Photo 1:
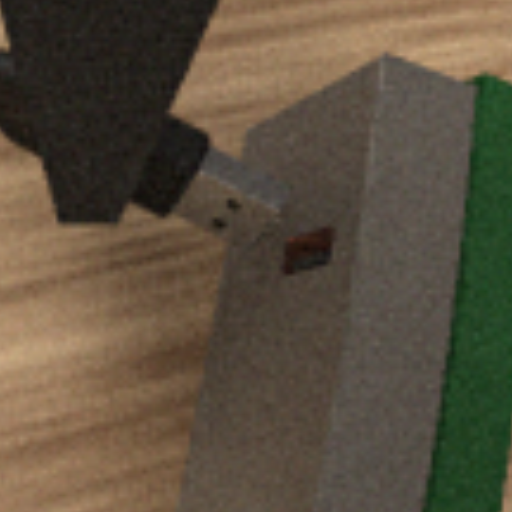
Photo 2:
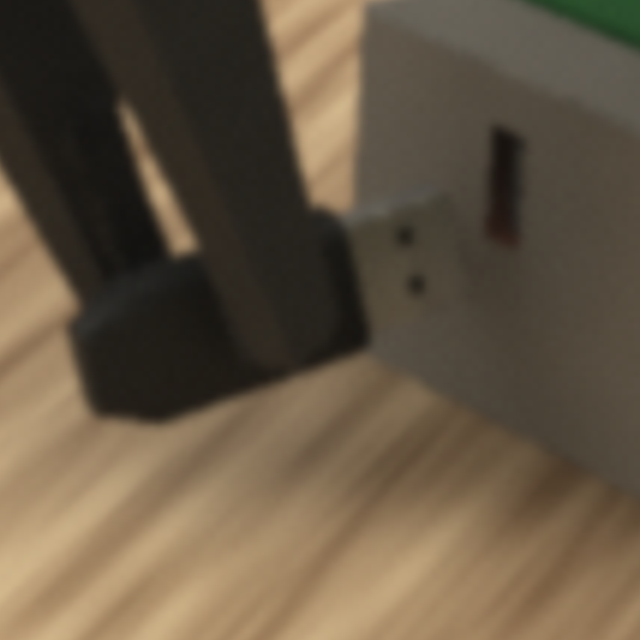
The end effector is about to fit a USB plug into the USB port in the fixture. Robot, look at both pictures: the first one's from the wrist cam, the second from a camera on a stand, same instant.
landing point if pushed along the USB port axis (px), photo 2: (471, 233)

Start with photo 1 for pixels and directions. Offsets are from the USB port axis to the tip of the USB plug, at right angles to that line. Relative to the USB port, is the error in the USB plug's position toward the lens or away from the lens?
Away from the lens

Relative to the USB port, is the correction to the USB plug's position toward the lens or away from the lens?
Toward the lens
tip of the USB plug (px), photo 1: (269, 220)
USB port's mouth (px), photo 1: (307, 251)
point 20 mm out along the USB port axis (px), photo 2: (355, 233)

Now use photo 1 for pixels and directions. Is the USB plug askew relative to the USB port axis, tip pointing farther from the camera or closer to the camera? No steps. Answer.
closer

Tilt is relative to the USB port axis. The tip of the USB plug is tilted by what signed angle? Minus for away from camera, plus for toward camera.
+15°
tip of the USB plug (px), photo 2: (451, 239)
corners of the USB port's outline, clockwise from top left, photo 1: (287, 239), (336, 223), (329, 263), (281, 277)
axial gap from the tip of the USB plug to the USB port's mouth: 2.8 mm

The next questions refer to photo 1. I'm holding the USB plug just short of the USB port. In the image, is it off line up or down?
up

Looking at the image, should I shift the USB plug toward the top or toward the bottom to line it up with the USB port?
Shift it toward the bottom of the image.
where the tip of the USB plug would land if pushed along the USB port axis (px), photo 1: (288, 225)
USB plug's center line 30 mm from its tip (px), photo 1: (64, 116)
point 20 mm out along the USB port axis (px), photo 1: (163, 209)
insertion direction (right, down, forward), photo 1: [0.93, 0.28, 0.22]
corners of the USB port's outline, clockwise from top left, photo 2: (491, 122), (525, 138), (518, 253), (484, 236)

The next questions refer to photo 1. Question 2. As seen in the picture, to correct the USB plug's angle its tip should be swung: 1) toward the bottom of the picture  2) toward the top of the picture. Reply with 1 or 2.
2

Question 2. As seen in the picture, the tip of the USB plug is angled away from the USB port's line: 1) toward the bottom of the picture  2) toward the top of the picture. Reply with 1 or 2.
1
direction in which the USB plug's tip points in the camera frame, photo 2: [0.90, -0.32, 0.30]

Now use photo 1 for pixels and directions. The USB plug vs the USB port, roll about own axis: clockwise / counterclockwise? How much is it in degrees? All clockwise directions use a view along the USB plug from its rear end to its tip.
counterclockwise, 14 deg
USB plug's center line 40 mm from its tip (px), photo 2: (96, 366)
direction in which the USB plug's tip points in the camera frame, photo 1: [0.89, 0.45, -0.05]
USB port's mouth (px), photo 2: (505, 188)
